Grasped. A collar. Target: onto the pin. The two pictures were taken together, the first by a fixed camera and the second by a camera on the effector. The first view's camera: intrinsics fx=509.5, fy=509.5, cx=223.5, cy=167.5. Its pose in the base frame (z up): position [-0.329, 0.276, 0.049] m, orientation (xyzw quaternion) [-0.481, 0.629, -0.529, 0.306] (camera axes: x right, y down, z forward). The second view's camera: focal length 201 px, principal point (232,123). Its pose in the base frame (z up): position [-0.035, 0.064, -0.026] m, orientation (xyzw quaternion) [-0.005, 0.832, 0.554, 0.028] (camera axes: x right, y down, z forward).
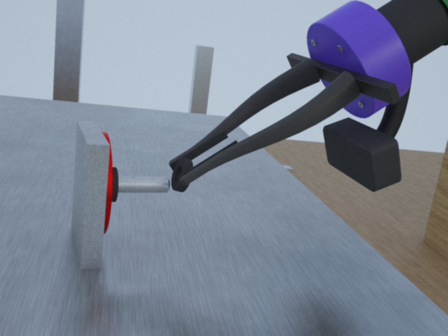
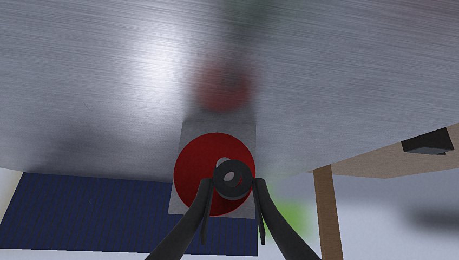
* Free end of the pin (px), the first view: (168,185)
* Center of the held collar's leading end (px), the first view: (178,173)
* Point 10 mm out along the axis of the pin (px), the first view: (183,185)
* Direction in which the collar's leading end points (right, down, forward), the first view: [-0.87, -0.25, -0.43]
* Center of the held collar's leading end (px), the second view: (233,180)
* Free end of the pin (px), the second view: (224,165)
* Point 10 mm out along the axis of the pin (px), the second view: (223,161)
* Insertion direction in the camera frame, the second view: [0.02, 0.39, 0.92]
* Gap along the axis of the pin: 4.0 mm
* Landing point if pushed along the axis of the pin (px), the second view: (233,181)
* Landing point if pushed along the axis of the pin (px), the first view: (172,173)
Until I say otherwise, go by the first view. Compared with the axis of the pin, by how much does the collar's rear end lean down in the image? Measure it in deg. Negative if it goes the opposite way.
+13
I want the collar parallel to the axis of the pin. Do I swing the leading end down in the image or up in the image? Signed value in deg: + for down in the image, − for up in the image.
+13
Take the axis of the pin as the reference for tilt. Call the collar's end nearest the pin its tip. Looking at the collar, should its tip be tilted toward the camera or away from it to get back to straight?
away
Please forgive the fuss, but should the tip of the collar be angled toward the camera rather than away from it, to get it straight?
No
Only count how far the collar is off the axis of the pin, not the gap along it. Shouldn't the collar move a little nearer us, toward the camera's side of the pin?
No
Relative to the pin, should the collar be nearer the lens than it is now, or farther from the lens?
Farther
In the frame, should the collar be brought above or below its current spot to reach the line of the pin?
Below
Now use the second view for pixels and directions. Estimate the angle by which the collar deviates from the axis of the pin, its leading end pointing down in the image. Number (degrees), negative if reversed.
+14
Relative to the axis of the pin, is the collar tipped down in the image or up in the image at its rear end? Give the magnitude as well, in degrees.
14° up
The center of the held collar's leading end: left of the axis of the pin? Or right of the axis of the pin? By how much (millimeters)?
5.4 mm right
